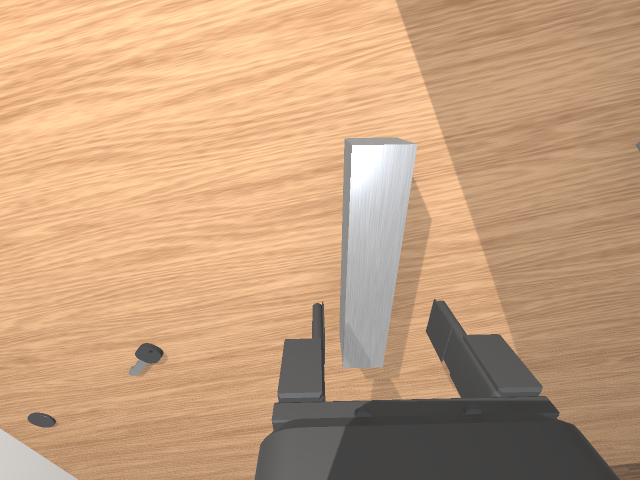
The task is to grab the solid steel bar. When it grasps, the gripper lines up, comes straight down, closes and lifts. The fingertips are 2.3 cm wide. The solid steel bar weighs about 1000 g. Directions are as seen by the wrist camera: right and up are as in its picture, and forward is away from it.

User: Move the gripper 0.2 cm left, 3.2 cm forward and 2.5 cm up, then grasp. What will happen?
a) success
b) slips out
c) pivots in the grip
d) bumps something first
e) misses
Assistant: a
